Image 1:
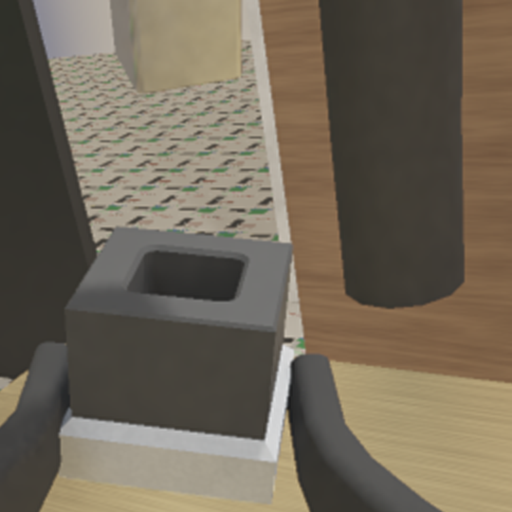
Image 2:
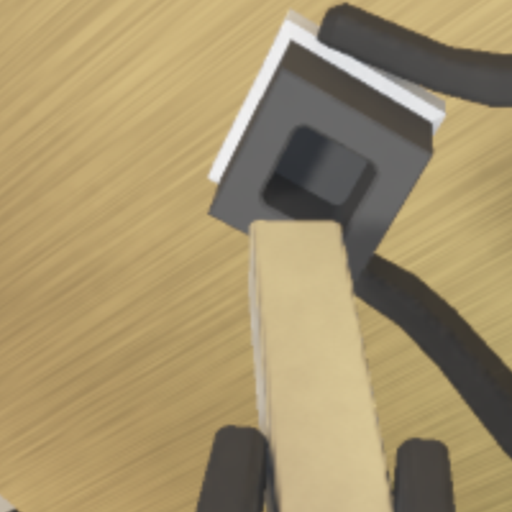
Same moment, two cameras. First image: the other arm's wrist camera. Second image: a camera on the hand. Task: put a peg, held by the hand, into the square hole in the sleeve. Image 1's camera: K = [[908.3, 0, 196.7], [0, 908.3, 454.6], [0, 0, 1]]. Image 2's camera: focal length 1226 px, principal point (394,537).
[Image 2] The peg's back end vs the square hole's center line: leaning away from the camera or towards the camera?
away
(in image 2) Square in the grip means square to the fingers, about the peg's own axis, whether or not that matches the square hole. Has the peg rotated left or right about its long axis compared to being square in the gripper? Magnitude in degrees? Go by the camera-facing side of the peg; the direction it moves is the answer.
0°
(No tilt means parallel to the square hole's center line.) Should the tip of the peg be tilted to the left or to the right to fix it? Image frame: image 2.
The tip should be tilted to the right.
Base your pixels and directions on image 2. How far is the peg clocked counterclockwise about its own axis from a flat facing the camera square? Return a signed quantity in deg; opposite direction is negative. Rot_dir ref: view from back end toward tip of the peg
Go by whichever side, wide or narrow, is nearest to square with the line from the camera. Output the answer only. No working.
-9
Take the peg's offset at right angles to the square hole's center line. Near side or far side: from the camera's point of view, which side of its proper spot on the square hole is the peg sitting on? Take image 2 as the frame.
Far side
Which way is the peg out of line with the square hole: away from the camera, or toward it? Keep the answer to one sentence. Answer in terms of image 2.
It is out of line away from the camera.
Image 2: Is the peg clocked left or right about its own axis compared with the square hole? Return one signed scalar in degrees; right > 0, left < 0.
-25
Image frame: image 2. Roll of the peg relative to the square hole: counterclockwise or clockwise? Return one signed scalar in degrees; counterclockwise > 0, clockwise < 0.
25
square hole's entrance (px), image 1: (187,271)
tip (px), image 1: (177,65)
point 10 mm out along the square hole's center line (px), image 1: (190,187)
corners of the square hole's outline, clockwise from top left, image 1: (146,245), (246,255), (232,300), (123,289)
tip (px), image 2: (294,260)
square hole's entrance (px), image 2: (318,186)
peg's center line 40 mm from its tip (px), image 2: (322,472)
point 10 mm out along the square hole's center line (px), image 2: (313,213)
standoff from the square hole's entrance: 22 mm
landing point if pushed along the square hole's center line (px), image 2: (306,194)
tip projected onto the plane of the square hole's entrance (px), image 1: (173,266)
